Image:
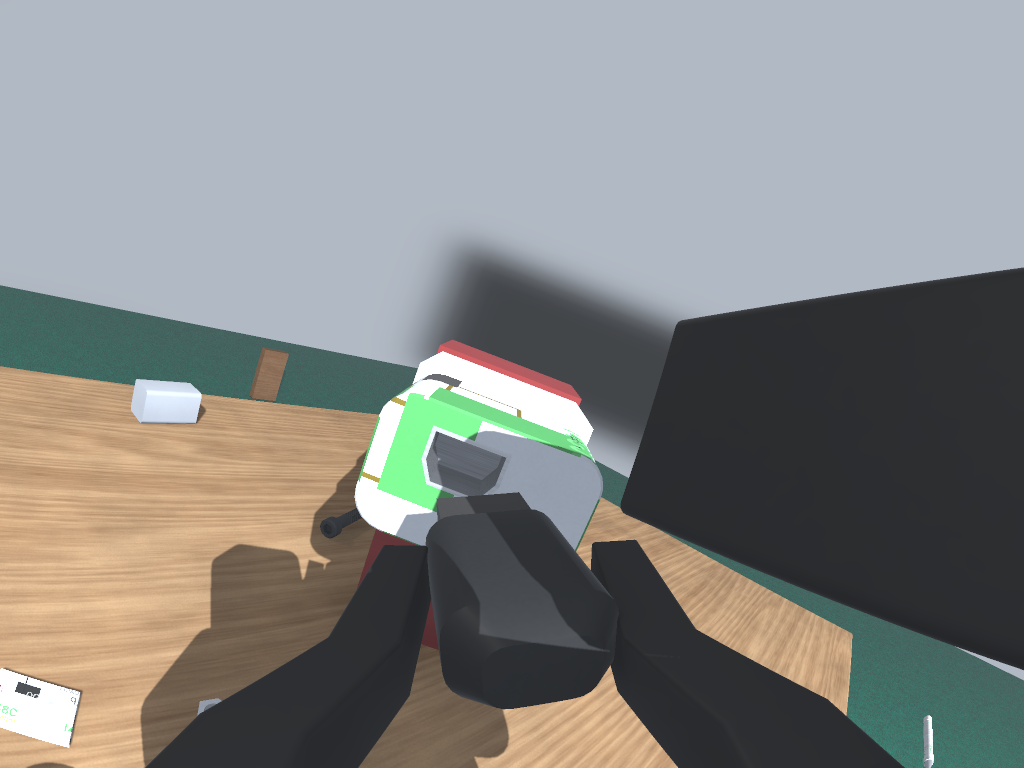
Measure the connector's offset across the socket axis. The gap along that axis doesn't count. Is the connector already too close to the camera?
No

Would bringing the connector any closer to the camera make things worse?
No

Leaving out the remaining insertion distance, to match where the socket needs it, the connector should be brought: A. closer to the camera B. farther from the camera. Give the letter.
A

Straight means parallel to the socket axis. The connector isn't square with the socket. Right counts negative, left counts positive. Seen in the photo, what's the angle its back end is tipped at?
-12°

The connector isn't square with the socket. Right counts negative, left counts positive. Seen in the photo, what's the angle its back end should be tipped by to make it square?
12°

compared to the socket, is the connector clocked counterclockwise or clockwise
counterclockwise

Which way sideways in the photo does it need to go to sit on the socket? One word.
left

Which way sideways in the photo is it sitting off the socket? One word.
right

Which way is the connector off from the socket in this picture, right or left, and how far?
Right, 6.7 mm

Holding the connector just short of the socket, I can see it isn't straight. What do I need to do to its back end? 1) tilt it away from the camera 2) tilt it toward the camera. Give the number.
1

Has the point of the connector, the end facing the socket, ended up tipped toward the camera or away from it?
Away from it
